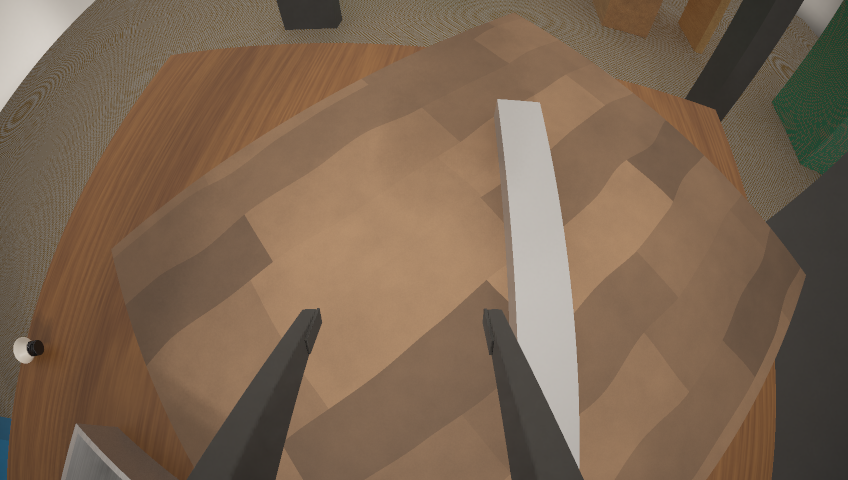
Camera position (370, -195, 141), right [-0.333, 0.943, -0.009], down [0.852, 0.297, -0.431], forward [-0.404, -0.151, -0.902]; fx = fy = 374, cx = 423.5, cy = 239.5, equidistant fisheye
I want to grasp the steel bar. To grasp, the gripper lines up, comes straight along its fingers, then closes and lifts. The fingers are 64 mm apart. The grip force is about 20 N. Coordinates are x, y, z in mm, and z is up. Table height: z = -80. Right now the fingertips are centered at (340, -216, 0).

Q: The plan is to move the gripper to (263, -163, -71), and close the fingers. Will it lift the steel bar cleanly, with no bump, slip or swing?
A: Yes

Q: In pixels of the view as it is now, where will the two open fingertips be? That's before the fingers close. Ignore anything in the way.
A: (480, 256) and (576, 255)

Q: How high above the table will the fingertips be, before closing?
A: 9 mm
